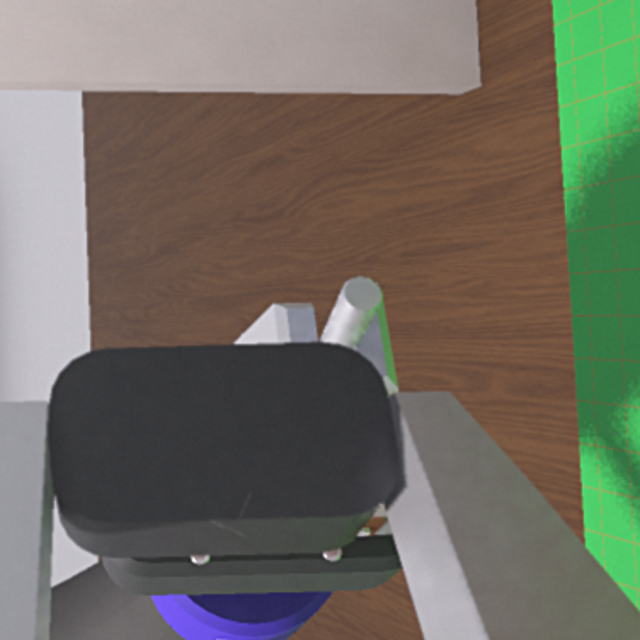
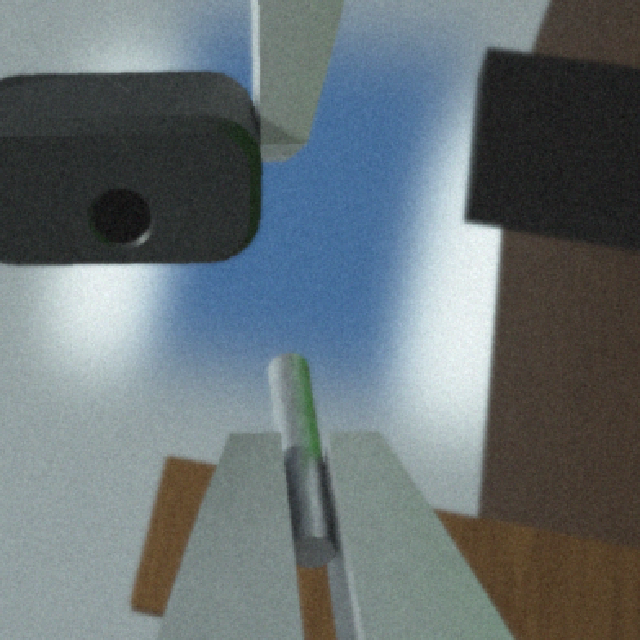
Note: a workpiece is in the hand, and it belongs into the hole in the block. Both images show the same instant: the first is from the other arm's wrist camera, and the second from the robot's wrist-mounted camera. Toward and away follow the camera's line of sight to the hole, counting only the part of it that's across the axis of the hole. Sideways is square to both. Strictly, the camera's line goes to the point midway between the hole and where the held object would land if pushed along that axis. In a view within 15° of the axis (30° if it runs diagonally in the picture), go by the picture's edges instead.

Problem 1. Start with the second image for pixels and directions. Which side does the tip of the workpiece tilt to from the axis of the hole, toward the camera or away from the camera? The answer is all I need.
Toward

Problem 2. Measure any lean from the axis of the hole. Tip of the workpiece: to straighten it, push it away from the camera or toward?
Away

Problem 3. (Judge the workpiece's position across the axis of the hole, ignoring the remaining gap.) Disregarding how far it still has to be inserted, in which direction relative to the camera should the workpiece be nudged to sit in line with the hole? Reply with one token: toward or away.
toward

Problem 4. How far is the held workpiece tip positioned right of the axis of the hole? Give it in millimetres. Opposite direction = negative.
24

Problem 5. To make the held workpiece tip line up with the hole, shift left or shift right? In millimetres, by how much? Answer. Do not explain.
24 mm left
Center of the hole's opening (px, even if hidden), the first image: (219, 455)
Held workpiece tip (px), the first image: (362, 293)
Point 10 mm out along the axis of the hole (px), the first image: (213, 476)
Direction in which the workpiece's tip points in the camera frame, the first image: [-0.04, -0.46, -0.89]
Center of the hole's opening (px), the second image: (121, 219)
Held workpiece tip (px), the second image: (288, 367)
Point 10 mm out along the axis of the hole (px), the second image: (116, 253)
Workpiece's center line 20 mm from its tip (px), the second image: (299, 456)
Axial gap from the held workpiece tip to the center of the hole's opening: 1 mm
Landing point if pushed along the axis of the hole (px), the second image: (288, 364)
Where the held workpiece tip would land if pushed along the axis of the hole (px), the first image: (363, 291)
